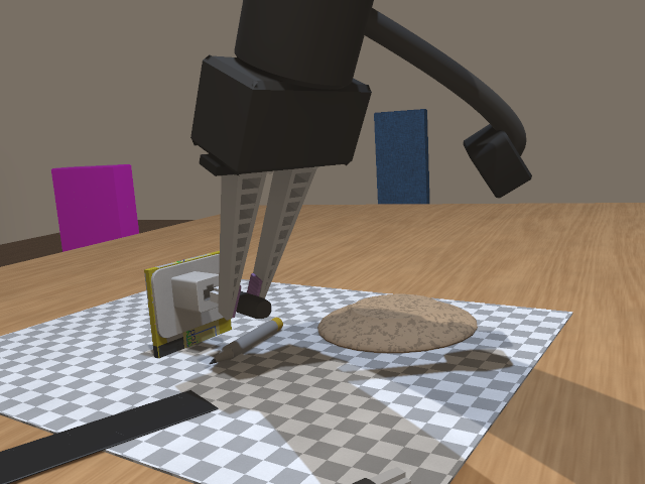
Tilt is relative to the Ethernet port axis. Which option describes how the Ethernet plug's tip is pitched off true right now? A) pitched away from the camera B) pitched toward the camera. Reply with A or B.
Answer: A

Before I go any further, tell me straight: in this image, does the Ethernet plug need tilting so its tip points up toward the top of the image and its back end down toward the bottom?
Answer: No

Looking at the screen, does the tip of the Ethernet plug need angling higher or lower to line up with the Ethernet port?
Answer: Lower
